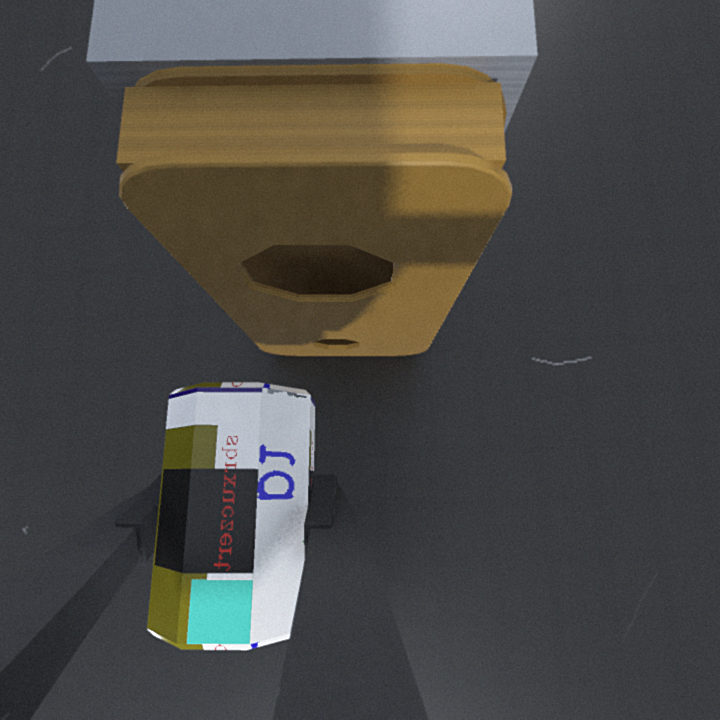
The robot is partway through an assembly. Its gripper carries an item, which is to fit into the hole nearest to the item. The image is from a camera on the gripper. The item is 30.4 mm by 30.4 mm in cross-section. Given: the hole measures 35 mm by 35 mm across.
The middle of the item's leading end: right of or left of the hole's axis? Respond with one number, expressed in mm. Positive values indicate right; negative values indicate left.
-16
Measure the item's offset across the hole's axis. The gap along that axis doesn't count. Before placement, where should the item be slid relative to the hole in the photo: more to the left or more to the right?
It should be slid more to the right.
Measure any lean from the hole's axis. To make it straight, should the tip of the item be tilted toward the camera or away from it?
The tip should be tilted 2° toward the camera.
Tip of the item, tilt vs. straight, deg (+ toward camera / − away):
-2°
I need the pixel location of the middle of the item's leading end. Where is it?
(246, 394)
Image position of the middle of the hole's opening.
(319, 277)
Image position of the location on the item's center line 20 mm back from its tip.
(241, 485)
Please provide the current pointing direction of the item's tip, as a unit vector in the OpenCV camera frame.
[0.00, -0.97, 0.24]
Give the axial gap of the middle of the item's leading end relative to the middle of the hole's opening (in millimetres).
28
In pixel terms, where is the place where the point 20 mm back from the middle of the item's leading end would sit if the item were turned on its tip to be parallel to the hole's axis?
(241, 485)
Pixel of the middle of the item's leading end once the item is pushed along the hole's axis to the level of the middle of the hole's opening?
(252, 277)
